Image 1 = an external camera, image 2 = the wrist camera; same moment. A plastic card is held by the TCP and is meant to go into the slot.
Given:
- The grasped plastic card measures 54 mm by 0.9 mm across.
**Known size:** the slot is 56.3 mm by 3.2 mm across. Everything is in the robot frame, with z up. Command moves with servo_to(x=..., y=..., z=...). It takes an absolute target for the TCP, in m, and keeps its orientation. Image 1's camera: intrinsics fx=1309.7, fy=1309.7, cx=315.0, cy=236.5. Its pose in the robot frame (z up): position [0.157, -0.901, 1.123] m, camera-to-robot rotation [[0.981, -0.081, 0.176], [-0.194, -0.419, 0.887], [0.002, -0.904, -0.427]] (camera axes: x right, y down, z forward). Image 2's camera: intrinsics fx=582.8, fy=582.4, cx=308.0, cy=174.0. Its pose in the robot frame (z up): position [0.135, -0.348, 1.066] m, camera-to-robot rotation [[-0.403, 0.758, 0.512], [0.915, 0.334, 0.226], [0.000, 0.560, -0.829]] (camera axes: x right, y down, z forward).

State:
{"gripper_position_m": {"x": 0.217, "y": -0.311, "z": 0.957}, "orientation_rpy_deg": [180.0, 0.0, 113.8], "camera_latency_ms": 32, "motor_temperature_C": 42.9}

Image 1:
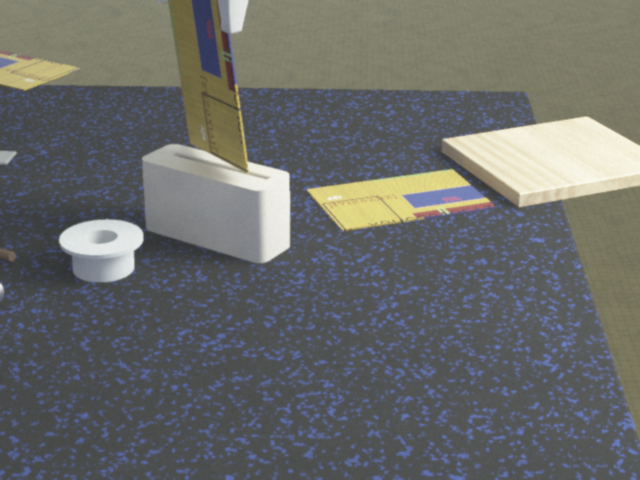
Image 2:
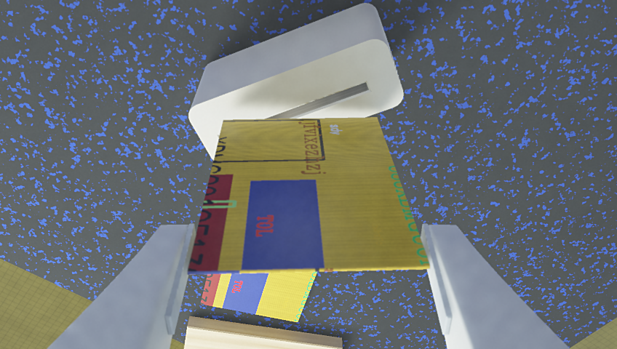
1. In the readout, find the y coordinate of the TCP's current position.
-0.311
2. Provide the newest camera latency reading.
32 ms
